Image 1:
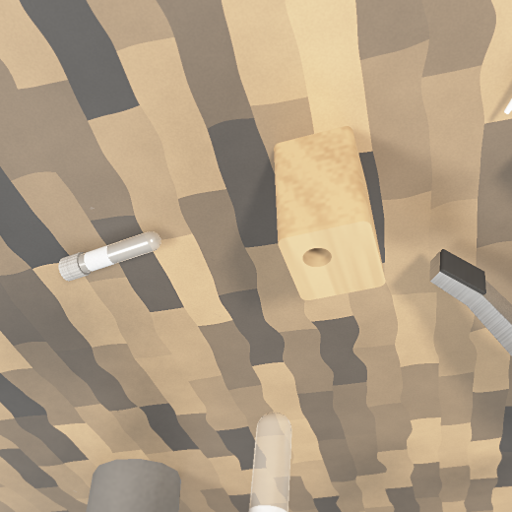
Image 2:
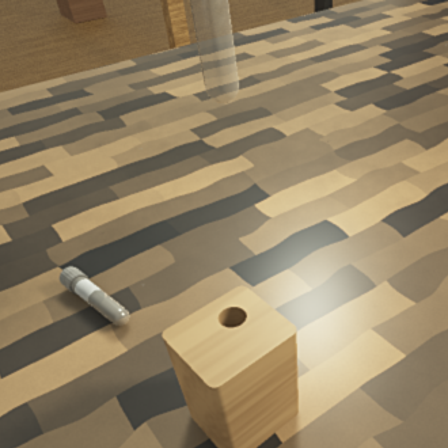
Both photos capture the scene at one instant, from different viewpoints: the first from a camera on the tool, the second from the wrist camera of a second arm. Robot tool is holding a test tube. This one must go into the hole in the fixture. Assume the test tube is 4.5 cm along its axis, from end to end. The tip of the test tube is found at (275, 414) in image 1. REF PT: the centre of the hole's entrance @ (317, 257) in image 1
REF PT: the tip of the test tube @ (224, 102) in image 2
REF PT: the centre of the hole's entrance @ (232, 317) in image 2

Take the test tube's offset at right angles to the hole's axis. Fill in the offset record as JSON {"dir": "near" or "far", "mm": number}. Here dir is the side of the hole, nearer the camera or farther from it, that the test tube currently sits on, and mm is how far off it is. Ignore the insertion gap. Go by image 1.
{"dir": "near", "mm": 12}
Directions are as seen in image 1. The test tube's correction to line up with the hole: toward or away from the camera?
Away
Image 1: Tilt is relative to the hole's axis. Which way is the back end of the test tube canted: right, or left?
It's canted left.
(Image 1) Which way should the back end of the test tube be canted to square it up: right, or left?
It should be canted right.
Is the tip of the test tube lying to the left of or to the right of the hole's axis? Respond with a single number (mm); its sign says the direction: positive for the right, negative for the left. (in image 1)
-14
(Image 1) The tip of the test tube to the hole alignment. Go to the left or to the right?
right
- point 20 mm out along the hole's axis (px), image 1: (322, 310)
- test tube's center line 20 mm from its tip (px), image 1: (269, 503)
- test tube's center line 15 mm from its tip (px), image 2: (213, 29)
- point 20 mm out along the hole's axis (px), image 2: (223, 267)
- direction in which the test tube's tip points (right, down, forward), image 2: [0.06, 0.74, 0.67]
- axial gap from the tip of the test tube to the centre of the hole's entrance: 57 mm
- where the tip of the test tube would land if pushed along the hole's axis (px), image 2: (247, 277)
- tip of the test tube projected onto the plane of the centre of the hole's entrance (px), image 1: (269, 234)
